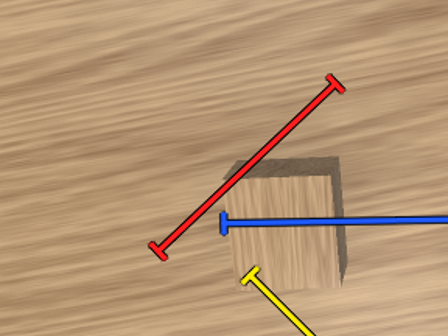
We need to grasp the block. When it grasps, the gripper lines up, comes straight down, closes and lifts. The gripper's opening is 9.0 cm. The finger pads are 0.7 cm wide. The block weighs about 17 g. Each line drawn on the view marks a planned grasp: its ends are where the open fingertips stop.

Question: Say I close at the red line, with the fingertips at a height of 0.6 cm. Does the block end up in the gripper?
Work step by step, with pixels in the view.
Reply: Open fingertips: (158, 251) and (335, 83)
Way in: clear.
The fingers overlap it by 1.3 cm from their tips.
They meet a corner or a slope.
That's too steep for friction to hold.
Answer: No.
